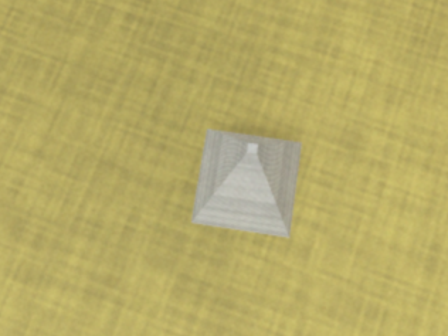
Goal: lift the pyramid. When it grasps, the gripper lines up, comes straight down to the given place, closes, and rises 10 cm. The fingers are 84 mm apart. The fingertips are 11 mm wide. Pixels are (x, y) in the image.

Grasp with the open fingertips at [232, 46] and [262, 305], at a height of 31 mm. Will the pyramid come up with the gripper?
Yes.
